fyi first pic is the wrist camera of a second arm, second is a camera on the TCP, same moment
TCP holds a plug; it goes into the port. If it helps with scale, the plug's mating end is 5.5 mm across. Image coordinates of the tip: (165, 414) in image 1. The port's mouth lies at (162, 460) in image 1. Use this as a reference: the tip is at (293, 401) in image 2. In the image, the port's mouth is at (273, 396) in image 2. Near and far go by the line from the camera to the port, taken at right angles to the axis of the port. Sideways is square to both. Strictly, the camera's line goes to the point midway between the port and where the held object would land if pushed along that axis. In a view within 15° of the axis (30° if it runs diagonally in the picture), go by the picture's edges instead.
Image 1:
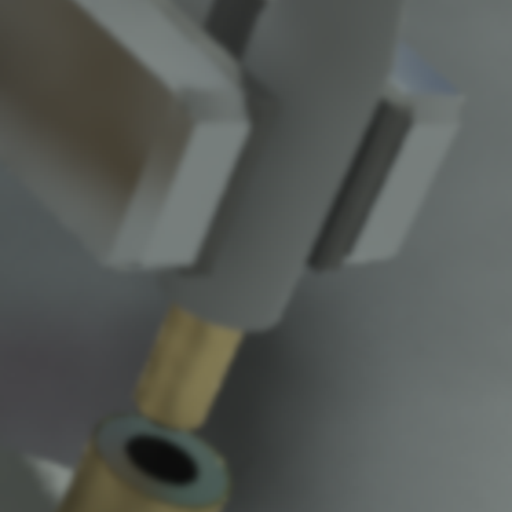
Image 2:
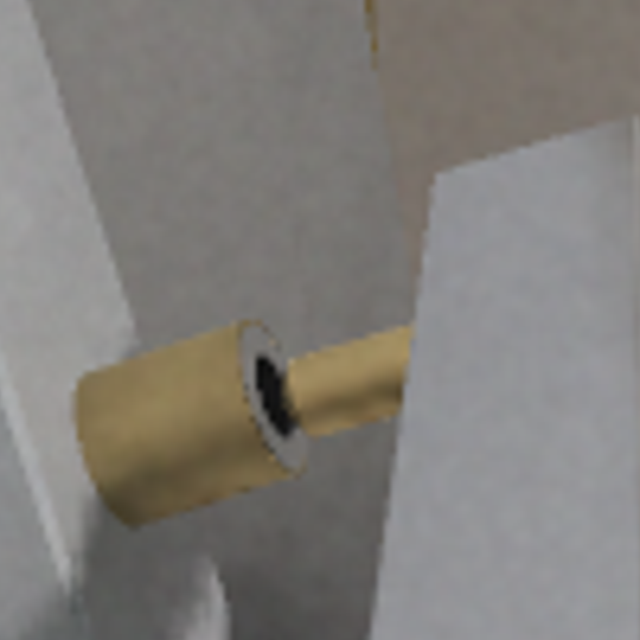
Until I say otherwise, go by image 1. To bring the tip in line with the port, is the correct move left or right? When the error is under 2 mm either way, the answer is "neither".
neither
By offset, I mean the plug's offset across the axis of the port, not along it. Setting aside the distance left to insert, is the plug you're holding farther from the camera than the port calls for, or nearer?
Farther
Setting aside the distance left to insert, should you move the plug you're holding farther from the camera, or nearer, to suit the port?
Nearer
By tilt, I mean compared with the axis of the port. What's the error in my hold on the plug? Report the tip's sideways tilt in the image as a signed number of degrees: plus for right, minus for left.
2°
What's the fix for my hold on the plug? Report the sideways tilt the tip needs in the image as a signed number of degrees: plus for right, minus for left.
-2°
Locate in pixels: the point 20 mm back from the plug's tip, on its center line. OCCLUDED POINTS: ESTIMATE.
(264, 185)
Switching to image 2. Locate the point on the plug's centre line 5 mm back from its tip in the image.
(363, 381)
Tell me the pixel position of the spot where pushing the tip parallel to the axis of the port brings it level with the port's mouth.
(264, 410)
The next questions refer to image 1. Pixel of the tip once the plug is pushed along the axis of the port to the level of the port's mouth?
(154, 436)
